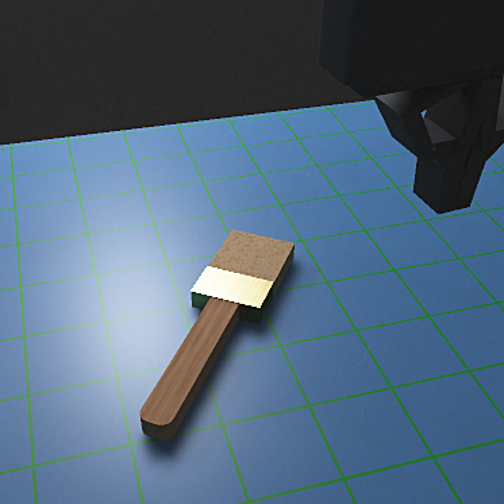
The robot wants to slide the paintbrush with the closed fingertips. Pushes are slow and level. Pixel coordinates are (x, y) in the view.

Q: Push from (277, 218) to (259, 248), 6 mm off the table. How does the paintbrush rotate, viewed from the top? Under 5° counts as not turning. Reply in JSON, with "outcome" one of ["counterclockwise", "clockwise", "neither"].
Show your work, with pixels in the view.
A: In the view, it goes mostly down.
The center of mass is at (225, 306).
The push's line passes through the center of mass.
Pushing down, through the center of mass, slides it with almost no turn.
Answer: {"outcome": "neither"}
